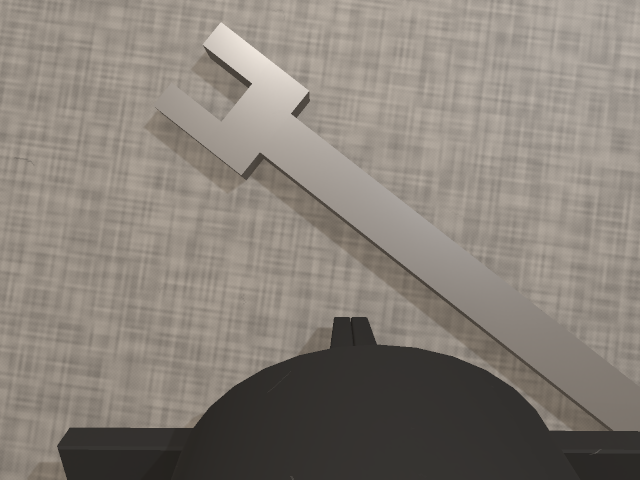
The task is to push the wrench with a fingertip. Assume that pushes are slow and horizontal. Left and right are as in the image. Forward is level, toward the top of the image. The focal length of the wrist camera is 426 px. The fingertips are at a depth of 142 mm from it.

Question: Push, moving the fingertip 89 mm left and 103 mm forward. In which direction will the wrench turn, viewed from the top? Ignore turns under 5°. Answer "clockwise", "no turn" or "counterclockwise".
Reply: no turn

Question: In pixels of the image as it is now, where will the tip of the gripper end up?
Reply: [90, 40]
